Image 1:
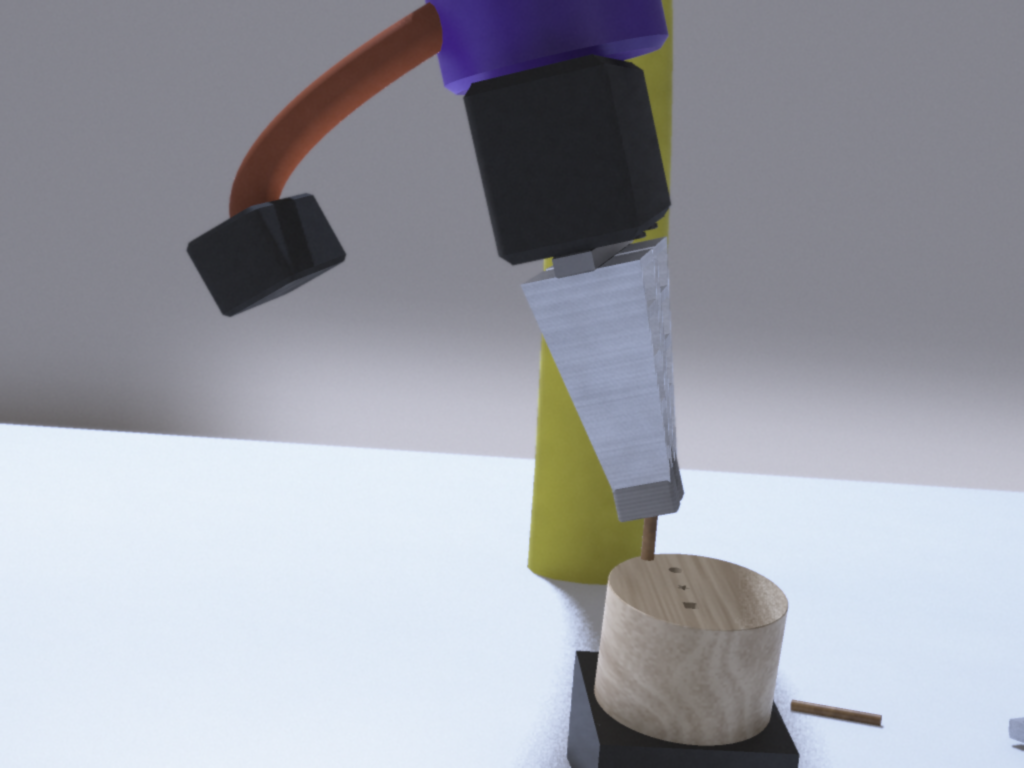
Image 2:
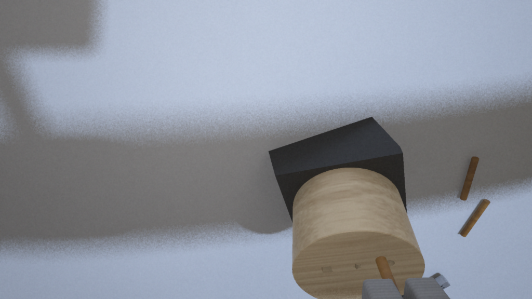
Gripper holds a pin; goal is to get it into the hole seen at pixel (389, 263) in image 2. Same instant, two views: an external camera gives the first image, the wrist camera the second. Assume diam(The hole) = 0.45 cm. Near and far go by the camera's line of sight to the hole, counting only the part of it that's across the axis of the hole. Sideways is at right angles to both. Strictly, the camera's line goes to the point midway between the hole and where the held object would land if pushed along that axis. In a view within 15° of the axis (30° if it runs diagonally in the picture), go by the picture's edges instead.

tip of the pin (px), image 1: [647, 558]
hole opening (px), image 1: [675, 570]
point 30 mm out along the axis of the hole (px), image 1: [688, 481]
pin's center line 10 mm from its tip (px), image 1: [650, 527]
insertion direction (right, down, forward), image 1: [-0.10, 0.95, 0.29]
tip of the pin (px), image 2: [380, 259]
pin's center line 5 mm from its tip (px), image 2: [385, 270]
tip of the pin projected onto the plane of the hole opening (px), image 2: [378, 249]
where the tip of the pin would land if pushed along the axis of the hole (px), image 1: [645, 572]
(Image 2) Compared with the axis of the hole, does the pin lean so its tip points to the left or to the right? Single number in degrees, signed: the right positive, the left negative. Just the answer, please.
-6
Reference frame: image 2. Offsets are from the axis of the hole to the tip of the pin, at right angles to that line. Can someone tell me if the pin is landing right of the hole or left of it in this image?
It's landing left of it.
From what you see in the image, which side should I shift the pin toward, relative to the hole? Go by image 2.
The right
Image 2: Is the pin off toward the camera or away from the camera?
toward the camera
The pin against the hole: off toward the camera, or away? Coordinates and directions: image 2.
toward the camera
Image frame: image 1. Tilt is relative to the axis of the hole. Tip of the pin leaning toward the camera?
Yes
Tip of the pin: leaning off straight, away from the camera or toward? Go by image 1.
Toward
